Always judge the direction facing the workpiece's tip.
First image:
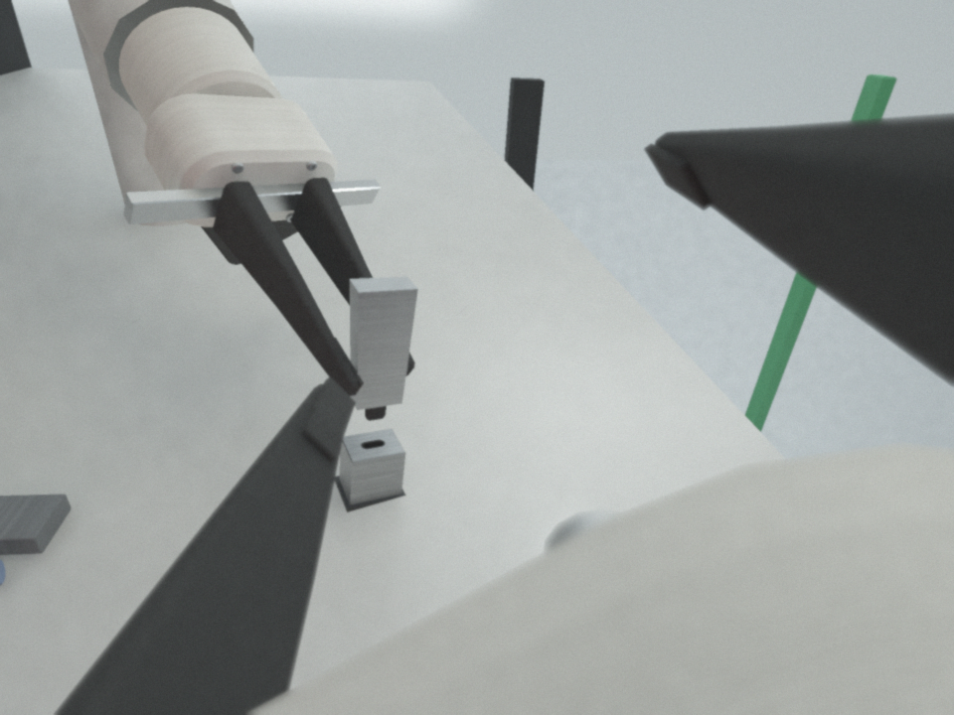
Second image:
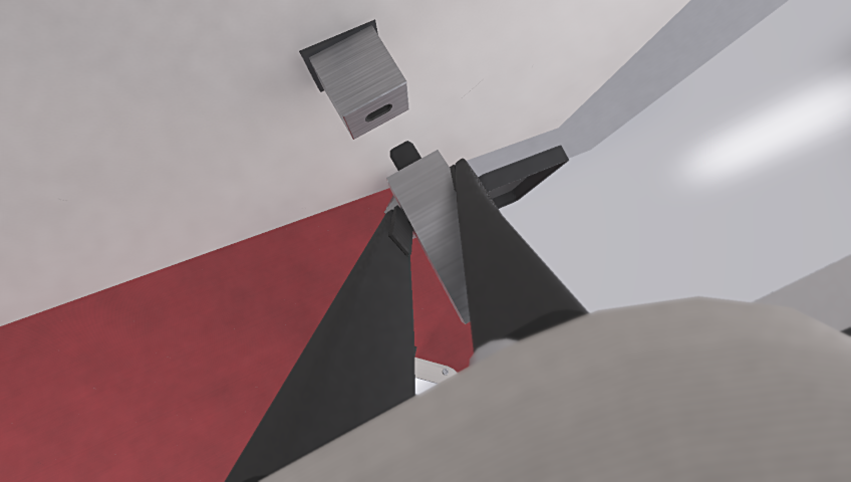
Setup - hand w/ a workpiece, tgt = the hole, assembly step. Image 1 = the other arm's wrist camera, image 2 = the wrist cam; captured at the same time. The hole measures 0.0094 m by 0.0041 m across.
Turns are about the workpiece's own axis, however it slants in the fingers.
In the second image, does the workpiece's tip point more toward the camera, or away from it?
away
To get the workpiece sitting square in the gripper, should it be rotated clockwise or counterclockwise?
clockwise
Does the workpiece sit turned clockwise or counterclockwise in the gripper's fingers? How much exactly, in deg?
counterclockwise, 20°
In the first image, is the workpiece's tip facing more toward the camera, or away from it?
away
